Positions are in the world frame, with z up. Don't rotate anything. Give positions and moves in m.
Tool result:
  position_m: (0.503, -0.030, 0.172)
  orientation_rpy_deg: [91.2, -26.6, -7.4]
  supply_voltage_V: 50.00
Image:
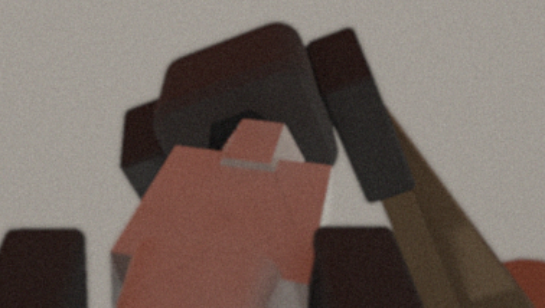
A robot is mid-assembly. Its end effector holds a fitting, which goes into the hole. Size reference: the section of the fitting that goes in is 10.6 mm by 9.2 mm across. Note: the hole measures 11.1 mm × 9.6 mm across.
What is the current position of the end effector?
(0.503, -0.030, 0.172)

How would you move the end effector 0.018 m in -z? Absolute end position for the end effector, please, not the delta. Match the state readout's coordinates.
(0.503, -0.030, 0.154)
